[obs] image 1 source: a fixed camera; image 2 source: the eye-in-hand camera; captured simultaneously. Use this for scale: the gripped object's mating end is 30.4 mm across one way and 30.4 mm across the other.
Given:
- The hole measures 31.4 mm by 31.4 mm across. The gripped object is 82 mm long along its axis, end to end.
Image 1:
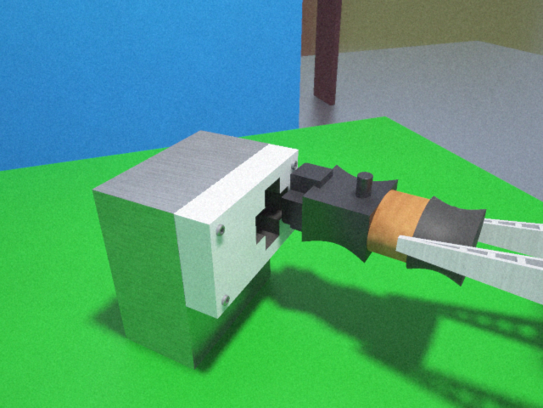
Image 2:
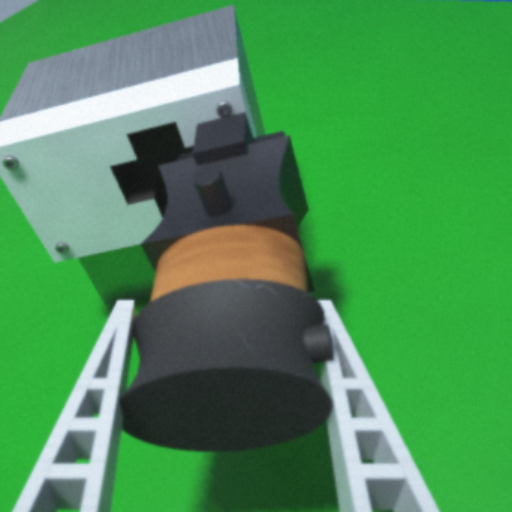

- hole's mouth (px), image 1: (272, 214)
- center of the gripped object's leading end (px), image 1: (296, 195)
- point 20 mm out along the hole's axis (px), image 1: (313, 225)
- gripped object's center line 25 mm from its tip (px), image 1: (344, 209)
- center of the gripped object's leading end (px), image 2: (237, 161)
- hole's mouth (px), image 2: (169, 174)
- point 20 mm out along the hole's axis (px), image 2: (165, 216)
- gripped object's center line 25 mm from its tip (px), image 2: (233, 218)
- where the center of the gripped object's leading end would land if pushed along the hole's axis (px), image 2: (236, 157)
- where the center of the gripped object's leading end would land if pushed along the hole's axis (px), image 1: (292, 194)
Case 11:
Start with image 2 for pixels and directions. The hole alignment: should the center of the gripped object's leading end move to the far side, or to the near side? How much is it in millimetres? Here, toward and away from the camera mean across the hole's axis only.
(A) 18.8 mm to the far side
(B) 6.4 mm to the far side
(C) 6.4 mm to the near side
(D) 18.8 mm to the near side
B
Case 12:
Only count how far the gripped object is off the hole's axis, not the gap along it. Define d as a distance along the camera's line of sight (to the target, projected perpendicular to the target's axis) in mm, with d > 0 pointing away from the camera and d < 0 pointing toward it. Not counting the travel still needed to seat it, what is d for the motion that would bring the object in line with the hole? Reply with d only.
6.4
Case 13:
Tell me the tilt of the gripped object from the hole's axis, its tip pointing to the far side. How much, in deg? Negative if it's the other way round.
-1
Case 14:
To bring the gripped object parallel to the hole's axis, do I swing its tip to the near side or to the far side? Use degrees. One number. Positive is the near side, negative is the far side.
-1
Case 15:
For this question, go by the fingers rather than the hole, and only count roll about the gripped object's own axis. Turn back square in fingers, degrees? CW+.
+17°
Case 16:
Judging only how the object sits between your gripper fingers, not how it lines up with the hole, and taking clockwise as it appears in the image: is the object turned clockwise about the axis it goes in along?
No
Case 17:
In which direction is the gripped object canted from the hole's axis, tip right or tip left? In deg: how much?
right, 4 degrees
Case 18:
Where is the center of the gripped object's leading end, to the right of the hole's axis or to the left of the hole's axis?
right
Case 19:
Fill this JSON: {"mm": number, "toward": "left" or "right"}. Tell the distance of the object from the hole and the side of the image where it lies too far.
{"mm": 19.5, "toward": "right"}
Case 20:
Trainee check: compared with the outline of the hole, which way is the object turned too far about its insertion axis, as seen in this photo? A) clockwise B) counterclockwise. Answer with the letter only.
B
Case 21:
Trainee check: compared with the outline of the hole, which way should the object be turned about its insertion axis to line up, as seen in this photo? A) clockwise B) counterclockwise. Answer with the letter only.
A
